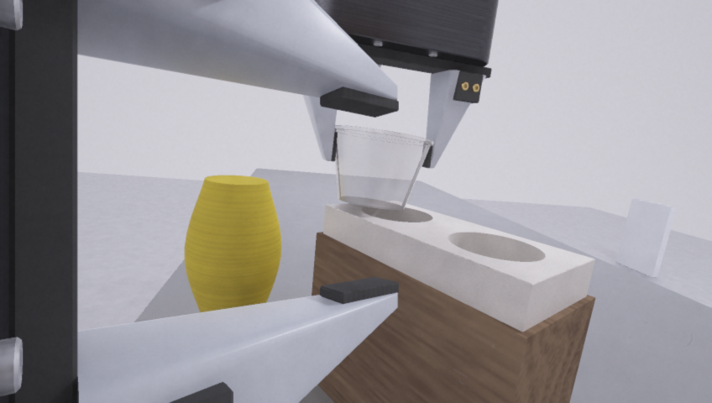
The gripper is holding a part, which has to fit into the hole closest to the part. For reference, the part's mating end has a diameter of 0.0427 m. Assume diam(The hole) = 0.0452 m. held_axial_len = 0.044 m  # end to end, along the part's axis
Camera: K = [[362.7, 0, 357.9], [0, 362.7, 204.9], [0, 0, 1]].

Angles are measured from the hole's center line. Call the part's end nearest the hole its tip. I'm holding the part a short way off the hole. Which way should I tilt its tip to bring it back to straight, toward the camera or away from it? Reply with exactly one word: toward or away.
away
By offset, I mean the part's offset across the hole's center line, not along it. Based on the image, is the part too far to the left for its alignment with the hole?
Yes
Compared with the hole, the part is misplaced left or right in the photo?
Left
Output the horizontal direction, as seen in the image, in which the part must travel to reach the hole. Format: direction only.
right
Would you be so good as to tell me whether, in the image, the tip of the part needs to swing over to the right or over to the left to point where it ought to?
It needs to swing 3° over to the right.
